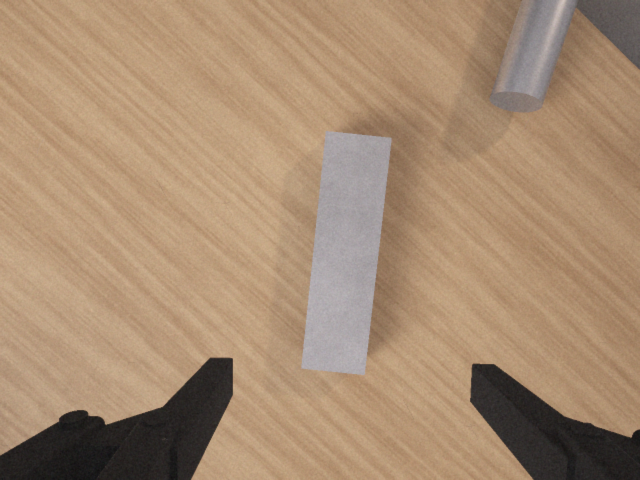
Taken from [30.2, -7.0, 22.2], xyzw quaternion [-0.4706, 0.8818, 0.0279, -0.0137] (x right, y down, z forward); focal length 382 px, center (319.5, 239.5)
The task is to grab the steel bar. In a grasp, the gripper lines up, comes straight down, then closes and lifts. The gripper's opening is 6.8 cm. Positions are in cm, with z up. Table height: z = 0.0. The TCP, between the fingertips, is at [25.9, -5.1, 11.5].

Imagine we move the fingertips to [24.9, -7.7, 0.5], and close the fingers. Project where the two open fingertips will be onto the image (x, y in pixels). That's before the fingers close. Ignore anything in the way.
[324, 284] and [442, 287]

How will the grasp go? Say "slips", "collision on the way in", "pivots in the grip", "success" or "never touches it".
collision on the way in
